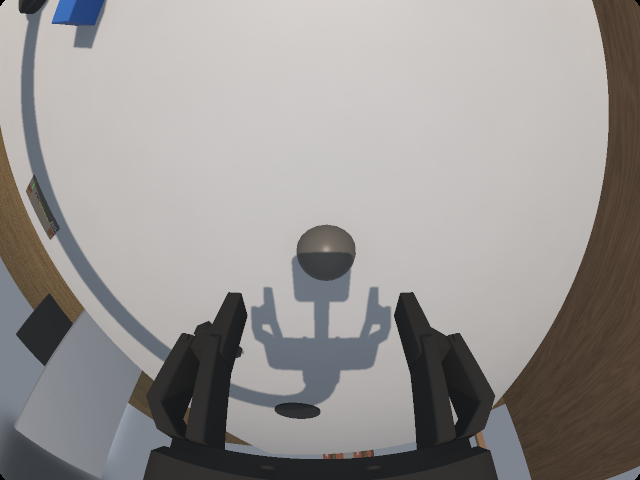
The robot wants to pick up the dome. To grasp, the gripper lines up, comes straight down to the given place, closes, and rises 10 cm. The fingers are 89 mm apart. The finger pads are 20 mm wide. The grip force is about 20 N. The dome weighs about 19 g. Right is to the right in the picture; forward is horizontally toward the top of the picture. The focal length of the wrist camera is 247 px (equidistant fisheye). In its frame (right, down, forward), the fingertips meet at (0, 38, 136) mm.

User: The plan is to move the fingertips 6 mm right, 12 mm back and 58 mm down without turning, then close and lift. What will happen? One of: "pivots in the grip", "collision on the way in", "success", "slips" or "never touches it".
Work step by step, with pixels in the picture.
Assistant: Open fingertips: (271, 264) and (383, 264)
Their height above the table: 17 mm
Way in: clear.
The fingers overlap it by 8 mm from their tips.
They meet a corner or a slope.
That's too steep for friction to hold.
Answer: slips
